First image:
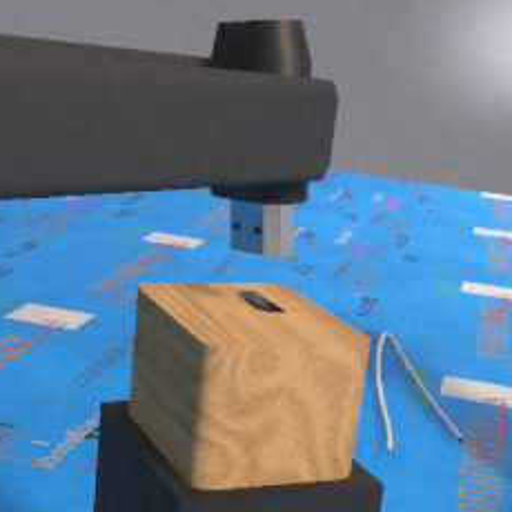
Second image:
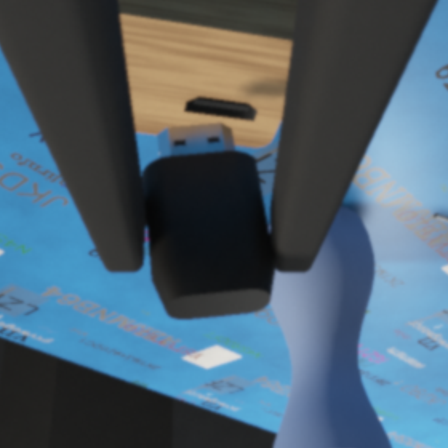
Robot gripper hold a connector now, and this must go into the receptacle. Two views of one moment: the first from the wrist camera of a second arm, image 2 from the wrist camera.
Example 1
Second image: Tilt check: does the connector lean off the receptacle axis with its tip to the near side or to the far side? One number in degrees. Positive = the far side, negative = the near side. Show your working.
Tip at (194, 132)
30 mm back along its center line: (213, 268)
If it were straight, that would be at (192, 273)
The difference has a component of 4.0 px to the near side
At about 2.9 px/mm, that's 4.0 / 2.9 = 1.4 mm
Its rear end leans asin(1.4 / 30) = 3° that way, so its tip points to the far side
=> +3
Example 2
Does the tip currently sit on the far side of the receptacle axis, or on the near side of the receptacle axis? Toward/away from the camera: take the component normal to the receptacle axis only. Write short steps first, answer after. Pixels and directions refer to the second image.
The second image: tip at (194, 132), receptacle at (221, 108)
The first image: tip at (257, 252), receptacle at (258, 301)
Let g be the gap along the axis, d the offset away from the second image's camera, and s the offset to the right in the second image
s ≈ -5.3 mm
In the second image it looks 4.2 mm out along the axis: 0.75 g + 0.66 d + 0.02 s = 4.2
In the first image it looks -1.1 mm across the axis (right is positive): 0.8 d - 0.61 s = -1.1
Solving: g = 10.5 mm, d = -5.4 mm
=> near side
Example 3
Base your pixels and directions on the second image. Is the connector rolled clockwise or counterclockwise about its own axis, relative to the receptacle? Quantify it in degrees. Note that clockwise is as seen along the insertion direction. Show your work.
Across its tip, its midline runs from (156, 135) to (231, 128)
Matched to the receptacle, that would run from (157, 130) to (230, 134)
So it's rolled about 11° counterclockwise
=> 11° counterclockwise
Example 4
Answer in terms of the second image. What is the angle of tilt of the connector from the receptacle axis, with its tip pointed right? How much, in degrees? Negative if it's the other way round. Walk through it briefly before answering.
Tip at (194, 132)
30 mm back along its center line: (213, 268)
If it were straight, that would be at (192, 273)
The difference has a component of 20.5 px right
At about 6.0 px/mm, that's 20.5 / 6.0 = 3.4 mm
Its rear end leans asin(3.4 / 30) = 7° that way, so its tip points left
=> -7
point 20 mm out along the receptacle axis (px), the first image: (271, 190)
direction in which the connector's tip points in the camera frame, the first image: [-0.01, 0.95, 0.30]
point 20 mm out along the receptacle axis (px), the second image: (222, 190)
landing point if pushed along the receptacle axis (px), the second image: (194, 89)
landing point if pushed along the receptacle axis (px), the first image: (250, 311)
